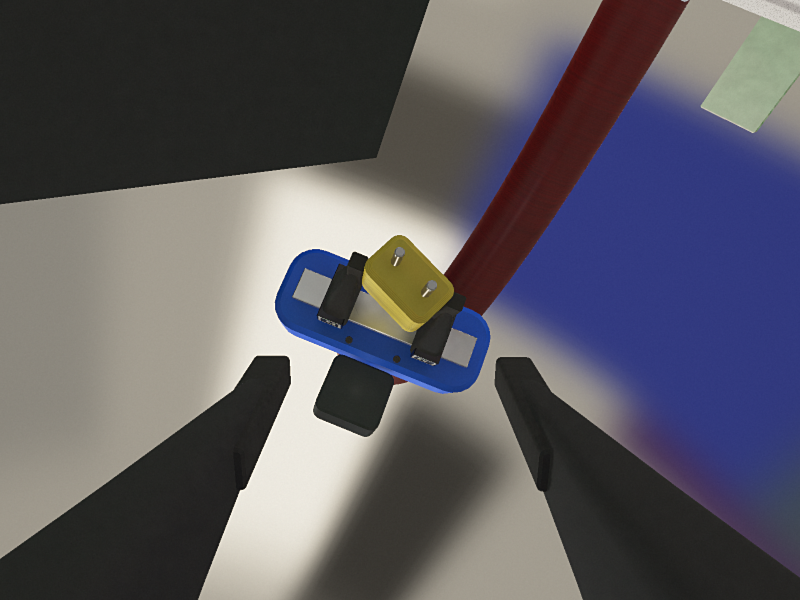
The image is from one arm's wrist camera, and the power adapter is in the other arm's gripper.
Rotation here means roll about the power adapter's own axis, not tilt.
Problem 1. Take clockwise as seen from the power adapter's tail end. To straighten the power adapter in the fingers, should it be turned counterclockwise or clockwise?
Clockwise
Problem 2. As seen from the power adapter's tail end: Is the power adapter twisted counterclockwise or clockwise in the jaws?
Counterclockwise
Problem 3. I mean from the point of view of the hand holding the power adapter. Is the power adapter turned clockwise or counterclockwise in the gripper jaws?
Counterclockwise
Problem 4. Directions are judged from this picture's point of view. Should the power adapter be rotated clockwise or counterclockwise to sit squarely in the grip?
Counterclockwise
